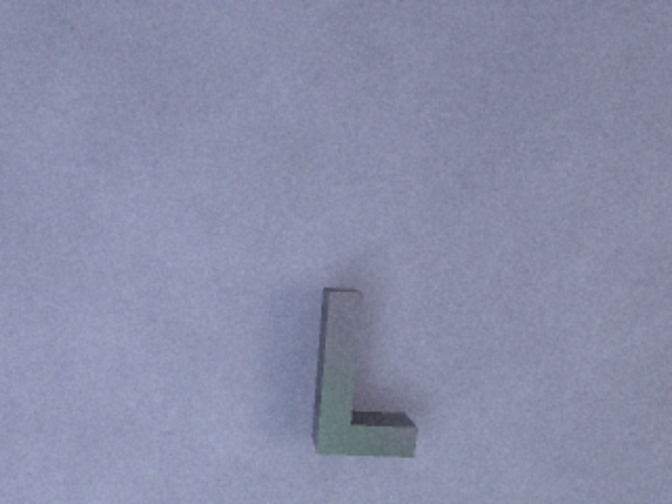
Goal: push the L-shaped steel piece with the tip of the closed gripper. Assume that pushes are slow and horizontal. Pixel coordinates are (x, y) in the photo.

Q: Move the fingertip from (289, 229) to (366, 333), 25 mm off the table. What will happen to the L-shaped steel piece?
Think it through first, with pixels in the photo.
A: In the photo, it goes mostly down.
The center of mass is at (348, 390). Projected to the push's height, it's at (351, 394).
The push's line passes right of the center of mass.
Pushing down, right of the center of mass, turns it clockwise.
Answer: It slides, and turns clockwise by about 15° (seen from above).
